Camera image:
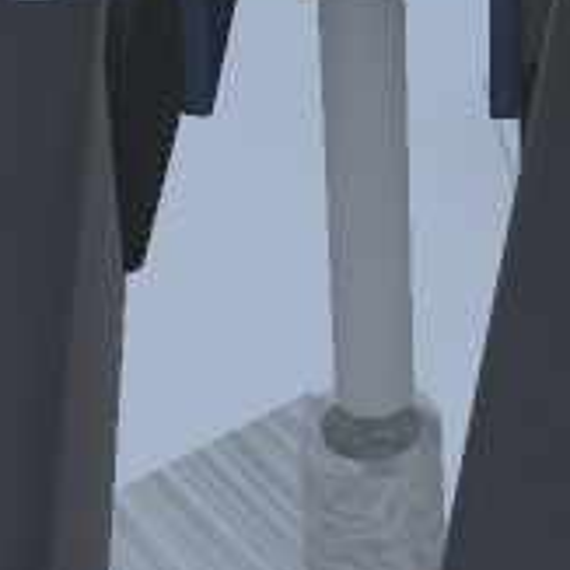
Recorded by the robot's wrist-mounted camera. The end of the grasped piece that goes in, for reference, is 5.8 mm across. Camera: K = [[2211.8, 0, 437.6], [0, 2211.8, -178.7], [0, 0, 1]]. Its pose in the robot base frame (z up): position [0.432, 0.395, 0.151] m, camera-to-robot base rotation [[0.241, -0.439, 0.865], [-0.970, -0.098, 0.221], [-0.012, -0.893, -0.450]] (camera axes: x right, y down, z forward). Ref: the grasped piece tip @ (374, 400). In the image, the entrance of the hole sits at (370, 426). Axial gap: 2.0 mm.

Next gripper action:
It's lined up and straight, so push it straight in.
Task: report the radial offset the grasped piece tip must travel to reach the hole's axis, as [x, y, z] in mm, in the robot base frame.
[-0.6, 0.2, 0.0]
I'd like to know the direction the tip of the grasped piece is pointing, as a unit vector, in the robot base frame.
[-0.01, 0.00, -1.00]
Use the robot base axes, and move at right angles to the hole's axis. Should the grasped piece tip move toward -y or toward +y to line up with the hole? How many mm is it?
0 mm
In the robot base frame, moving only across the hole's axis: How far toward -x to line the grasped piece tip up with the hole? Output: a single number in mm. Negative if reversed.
1
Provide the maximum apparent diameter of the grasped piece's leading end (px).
55 px
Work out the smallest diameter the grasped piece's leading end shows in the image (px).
37 px
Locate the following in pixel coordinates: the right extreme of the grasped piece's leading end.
(402, 399)
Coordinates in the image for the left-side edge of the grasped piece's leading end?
(347, 401)
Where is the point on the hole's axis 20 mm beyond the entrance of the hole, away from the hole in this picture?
(363, 206)
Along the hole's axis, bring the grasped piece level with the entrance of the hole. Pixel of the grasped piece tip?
(375, 421)
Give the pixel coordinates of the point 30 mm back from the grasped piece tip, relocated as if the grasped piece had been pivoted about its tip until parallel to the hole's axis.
(364, 55)
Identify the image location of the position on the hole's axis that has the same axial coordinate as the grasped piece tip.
(369, 405)
